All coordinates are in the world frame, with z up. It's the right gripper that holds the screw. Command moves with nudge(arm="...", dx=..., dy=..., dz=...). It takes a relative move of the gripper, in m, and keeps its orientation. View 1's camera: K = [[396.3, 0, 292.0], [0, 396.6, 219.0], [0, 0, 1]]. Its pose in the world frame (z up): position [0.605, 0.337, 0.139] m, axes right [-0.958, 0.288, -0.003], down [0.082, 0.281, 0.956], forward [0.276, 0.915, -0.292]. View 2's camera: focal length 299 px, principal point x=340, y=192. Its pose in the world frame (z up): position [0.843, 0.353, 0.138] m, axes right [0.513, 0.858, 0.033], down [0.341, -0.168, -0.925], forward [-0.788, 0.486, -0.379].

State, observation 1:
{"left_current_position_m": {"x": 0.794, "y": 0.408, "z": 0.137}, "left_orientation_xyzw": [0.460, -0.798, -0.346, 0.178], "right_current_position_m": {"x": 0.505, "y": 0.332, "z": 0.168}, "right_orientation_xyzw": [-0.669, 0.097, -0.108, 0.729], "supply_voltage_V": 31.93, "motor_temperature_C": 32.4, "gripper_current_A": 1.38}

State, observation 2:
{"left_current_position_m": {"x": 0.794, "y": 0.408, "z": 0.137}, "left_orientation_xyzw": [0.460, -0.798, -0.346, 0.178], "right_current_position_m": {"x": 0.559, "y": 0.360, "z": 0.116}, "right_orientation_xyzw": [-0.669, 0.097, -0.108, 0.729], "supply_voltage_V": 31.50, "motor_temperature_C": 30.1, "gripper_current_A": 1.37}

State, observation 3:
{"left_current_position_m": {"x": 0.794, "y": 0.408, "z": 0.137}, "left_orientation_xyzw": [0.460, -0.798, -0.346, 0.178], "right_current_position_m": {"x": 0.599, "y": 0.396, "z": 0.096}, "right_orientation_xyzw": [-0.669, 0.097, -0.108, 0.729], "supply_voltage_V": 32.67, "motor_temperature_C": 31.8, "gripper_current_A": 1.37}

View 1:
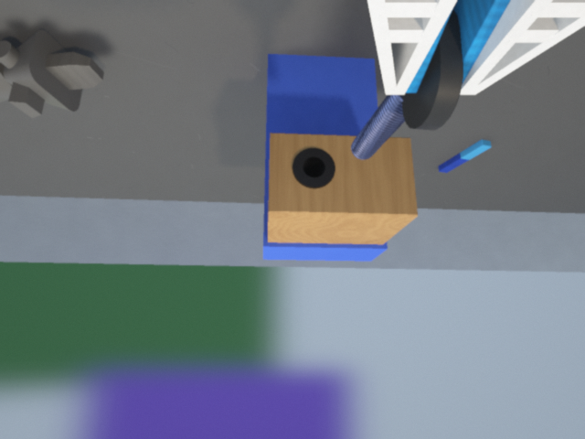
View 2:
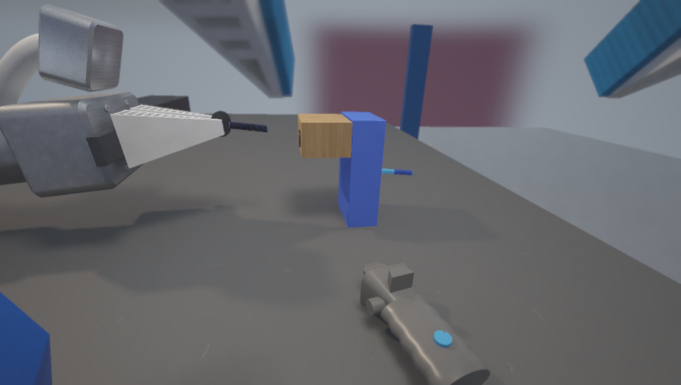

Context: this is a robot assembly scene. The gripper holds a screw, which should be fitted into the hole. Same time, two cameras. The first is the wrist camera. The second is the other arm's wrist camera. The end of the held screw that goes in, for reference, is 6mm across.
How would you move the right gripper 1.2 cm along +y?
nudge(arm="right", dx=0.000, dy=0.012, dz=0.000)
